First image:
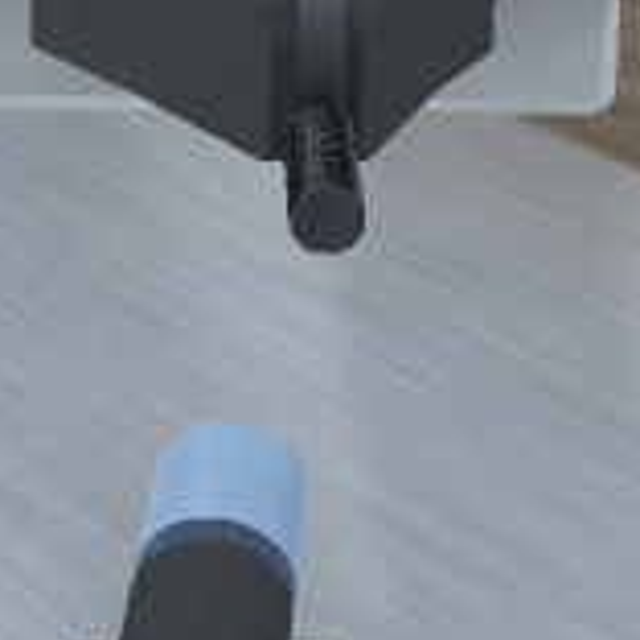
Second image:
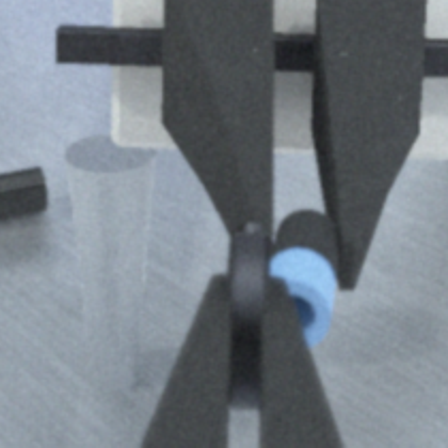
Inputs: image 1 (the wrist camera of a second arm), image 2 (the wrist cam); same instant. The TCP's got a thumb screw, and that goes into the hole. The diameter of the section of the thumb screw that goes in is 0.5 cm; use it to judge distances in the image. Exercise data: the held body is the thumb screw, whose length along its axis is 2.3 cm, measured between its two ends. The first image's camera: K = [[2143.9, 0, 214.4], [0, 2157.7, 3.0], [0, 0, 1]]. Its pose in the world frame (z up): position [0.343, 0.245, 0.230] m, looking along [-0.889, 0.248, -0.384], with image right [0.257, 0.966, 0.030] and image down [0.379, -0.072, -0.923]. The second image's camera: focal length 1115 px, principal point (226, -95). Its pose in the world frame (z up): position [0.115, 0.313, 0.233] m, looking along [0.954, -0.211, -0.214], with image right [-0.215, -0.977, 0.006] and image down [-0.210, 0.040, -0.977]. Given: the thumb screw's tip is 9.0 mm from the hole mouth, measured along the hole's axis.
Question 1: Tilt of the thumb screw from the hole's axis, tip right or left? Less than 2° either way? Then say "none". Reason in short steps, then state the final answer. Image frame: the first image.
Tip at (327, 223)
20 mm back along its center line: (312, 75)
If it were straight, that would be at (346, 72)
The difference has a component of 33.8 px left
At about 14.15 px/mm, that's 33.8 / 14.15 = 2.4 mm
Its tail end leans asin(2.4 / 20) = 7° that way, so its tip points right
Final answer: right

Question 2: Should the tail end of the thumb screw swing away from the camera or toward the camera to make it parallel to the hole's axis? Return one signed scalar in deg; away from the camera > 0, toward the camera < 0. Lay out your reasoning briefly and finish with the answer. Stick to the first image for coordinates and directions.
Tip at (327, 223)
20 mm back along its center line: (312, 75)
If it were straight, that would be at (346, 72)
The difference has a component of 7.9 px away from the camera
At about 12.52 px/mm, that's 7.9 / 12.52 = 0.6 mm
Its tail end leans asin(0.6 / 20) = 2° that way, so its tip points toward the camera
Final answer: -2

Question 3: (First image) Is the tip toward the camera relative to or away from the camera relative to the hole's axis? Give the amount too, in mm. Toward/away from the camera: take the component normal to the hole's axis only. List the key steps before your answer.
The first image: tip at (327, 223), hole at (231, 483)
The second image: tip at (249, 241), hole at (293, 315)
Let g be the gap along the axis, d the offset away from the first image's camera, and s the offset to the right in the first image
s ≈ 3.5 mm
In the first image it looks 16.6 mm out along the axis: 0.63 g - 0.77 d + 0.02 s = 16.6
In the second image it looks -6.8 mm out along the axis: 0.48 g + 0.85 d + 0.21 s = -6.8
Solving: g = 9.1 mm, d = -14.0 mm
Final answer: toward, 14.0 mm

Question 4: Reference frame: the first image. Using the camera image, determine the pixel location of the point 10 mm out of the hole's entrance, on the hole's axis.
(247, 386)

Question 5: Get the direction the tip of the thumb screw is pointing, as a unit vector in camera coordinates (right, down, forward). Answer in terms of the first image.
[0.01, 0.43, -0.90]

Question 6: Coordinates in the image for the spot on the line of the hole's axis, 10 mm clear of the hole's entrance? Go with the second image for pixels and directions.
(285, 357)

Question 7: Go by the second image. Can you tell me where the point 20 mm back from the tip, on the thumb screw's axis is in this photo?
(246, 334)

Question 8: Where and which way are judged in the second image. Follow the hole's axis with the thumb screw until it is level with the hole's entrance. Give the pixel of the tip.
(259, 210)

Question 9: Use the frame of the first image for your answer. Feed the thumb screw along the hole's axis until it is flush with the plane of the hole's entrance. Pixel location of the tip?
(317, 304)
